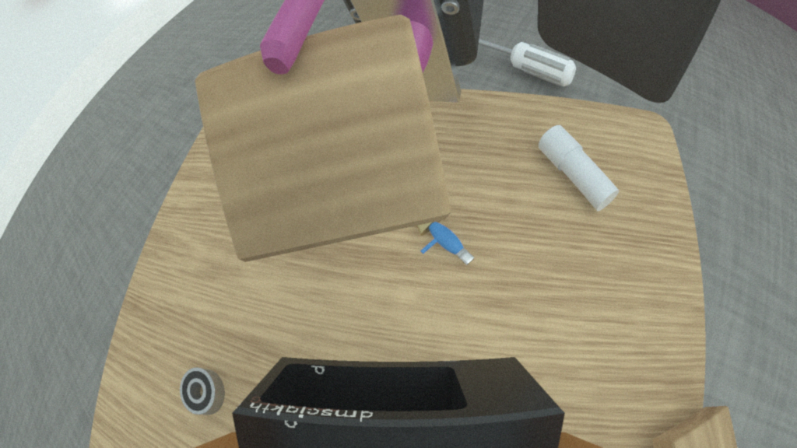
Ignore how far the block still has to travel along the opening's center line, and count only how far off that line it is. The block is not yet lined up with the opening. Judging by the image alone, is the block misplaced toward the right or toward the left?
Toward the left

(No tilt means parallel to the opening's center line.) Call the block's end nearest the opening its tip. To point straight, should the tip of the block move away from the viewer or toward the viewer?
toward

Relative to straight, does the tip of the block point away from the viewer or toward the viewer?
away

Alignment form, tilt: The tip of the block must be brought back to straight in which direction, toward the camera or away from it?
The tip must be brought back 12° toward the camera.

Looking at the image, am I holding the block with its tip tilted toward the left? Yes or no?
No
